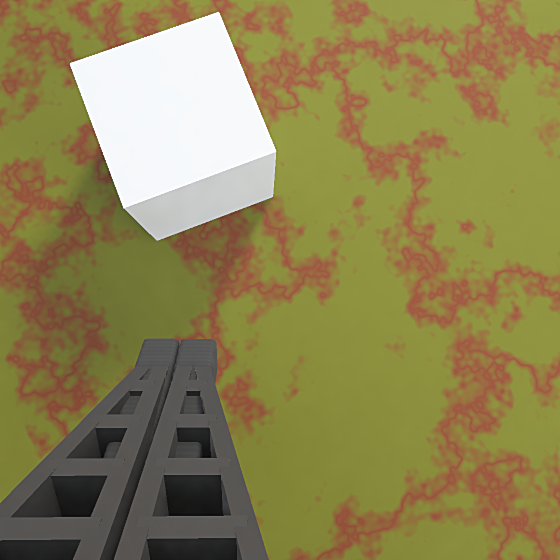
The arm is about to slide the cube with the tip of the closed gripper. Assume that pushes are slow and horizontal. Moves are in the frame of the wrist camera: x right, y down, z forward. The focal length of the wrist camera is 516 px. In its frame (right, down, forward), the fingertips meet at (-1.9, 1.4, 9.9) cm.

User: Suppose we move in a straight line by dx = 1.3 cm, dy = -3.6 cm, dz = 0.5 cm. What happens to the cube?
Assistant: It slides, and turns counterclockwise by about 20° (seen from above).

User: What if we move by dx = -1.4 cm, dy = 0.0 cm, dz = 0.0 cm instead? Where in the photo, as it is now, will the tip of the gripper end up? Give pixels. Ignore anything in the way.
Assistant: (108, 353)

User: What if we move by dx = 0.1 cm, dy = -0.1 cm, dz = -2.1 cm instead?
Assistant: (163, 370)

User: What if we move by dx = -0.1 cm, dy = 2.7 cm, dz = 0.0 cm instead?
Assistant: (173, 497)
